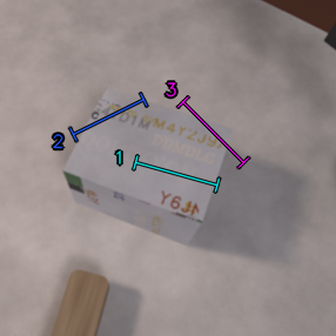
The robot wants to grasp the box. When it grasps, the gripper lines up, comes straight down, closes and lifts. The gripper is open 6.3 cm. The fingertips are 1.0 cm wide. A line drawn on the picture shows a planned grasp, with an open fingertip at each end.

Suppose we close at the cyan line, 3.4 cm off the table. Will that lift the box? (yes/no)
no
